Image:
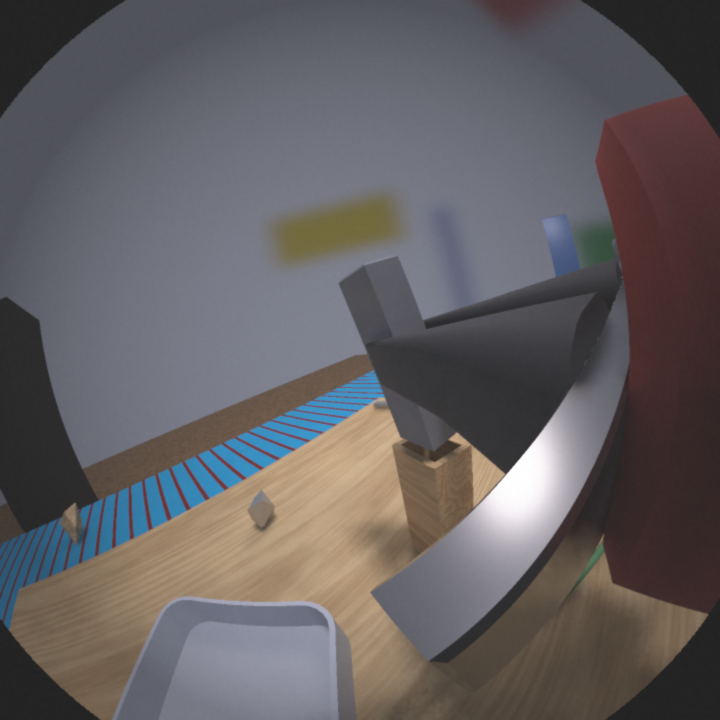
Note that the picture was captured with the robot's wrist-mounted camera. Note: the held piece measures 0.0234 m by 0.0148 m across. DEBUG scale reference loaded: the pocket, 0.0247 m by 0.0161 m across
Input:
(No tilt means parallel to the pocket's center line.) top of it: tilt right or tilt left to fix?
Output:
right
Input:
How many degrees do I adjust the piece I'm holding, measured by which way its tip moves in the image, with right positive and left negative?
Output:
-8.2°
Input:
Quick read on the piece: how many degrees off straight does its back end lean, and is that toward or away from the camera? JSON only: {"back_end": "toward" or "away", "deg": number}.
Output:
{"back_end": "toward", "deg": 2.9}
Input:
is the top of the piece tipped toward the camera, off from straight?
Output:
yes
